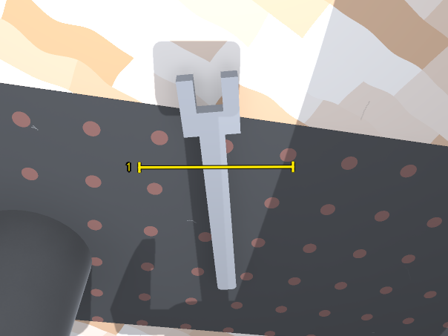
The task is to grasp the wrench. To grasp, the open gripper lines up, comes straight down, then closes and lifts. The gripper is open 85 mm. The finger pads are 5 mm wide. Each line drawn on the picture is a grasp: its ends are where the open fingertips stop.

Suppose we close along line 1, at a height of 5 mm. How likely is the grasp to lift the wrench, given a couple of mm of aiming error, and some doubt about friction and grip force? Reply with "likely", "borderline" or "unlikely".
likely
